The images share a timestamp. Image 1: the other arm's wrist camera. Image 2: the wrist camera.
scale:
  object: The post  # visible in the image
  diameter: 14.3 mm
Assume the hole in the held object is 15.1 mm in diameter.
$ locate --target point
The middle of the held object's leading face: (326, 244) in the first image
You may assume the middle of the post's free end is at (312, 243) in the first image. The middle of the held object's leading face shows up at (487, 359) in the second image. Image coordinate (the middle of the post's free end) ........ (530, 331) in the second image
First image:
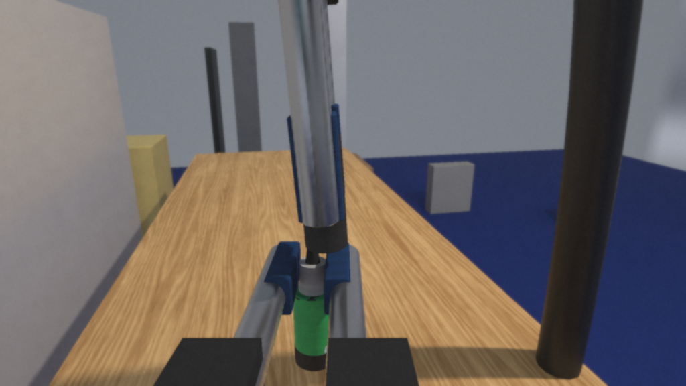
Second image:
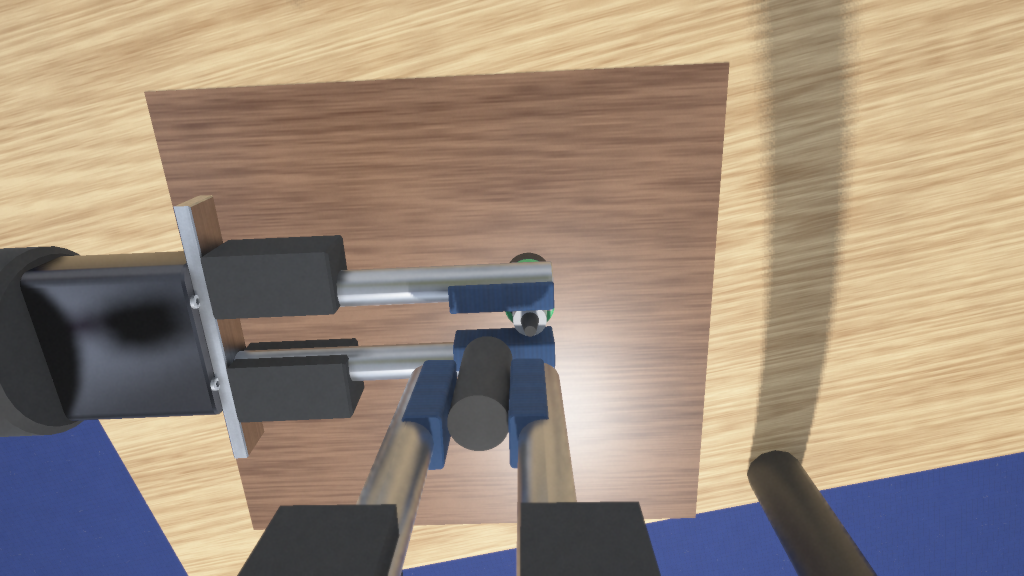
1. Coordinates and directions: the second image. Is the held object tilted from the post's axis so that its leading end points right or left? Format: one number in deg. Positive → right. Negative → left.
0
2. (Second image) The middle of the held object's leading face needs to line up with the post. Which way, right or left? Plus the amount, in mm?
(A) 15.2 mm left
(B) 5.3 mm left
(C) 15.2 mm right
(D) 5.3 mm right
C
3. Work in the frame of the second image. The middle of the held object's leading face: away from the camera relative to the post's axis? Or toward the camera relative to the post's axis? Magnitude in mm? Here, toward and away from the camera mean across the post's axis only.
away, 8.8 mm
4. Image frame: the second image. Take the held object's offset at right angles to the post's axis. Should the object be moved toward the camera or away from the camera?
toward the camera
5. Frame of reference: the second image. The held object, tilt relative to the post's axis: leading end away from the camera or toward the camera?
away
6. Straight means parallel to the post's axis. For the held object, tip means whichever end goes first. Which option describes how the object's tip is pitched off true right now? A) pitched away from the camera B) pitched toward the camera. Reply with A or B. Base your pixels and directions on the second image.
A
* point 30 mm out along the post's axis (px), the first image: (310, 182)
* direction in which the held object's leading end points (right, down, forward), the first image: [0.06, 0.95, 0.31]
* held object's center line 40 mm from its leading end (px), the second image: (479, 413)
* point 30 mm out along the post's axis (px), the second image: (531, 370)
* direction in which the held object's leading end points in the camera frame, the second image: [0.02, -0.29, 0.96]
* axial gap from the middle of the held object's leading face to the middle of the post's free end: 6.9 mm
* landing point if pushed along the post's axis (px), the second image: (488, 350)
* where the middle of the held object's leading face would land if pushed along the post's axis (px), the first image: (327, 258)
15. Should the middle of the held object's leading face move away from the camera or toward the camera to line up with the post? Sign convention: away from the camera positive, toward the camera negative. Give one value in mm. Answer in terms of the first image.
16.3
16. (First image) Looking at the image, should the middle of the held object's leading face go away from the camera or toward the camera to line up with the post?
away
